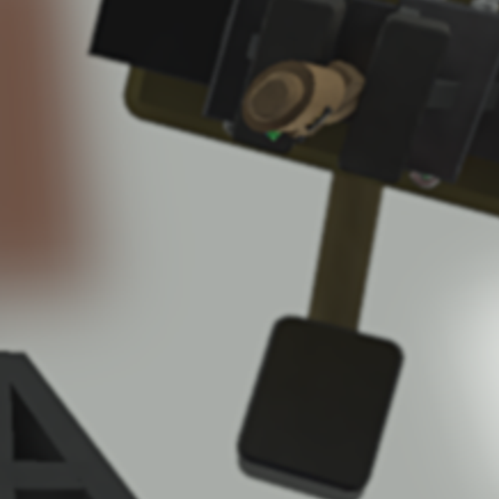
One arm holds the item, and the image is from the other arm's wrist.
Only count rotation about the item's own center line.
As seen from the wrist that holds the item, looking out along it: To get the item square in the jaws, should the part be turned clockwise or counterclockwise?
Clockwise
